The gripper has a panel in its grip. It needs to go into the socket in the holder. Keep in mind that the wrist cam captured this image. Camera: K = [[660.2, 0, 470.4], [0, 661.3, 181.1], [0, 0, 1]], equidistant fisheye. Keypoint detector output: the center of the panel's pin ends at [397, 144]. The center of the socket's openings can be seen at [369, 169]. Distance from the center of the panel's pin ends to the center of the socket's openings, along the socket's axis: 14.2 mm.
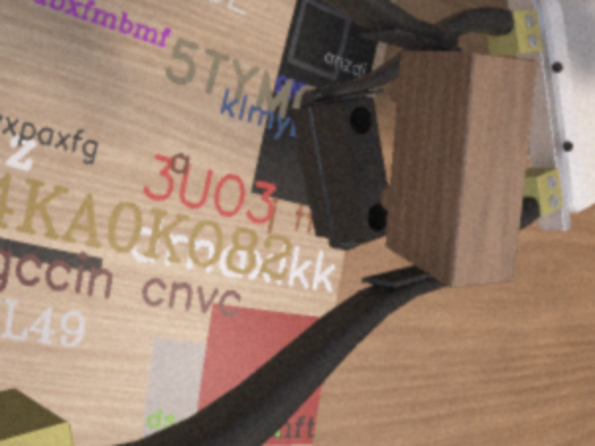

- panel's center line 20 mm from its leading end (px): [433, 154]
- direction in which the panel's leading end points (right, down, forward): [-0.52, -0.17, 0.84]
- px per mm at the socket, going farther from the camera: 2.8
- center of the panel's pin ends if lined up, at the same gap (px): [403, 169]
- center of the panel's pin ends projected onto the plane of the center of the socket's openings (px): [362, 145]
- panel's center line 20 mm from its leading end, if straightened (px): [453, 141]
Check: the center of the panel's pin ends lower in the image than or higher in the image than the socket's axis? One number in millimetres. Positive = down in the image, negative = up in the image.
-6.7
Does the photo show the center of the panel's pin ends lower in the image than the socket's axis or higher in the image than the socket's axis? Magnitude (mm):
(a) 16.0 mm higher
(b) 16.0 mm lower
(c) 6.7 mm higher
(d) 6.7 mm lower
c
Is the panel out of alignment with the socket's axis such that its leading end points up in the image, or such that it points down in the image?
up
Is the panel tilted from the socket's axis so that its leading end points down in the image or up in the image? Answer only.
up
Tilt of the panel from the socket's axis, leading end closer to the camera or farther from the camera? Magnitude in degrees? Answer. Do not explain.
17° farther
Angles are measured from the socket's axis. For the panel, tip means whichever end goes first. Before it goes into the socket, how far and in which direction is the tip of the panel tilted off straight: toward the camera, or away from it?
17° away from the camera
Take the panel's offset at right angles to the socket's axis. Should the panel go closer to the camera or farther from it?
Farther
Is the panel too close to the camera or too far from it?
Too close
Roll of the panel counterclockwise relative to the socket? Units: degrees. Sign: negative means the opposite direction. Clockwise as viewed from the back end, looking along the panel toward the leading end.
-12
